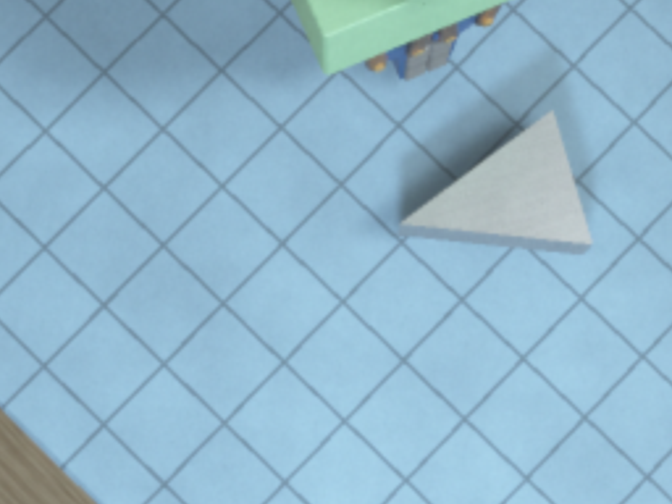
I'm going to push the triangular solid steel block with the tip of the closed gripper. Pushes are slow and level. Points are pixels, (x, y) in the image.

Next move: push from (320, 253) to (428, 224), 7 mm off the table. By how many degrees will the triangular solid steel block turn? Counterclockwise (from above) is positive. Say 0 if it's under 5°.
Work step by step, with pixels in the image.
In the image, it goes mostly right.
The center of mass is at (511, 198).
The push's line passes through the center of mass.
Pushing right, through the center of mass, slides it with almost no turn.
Answer: 0
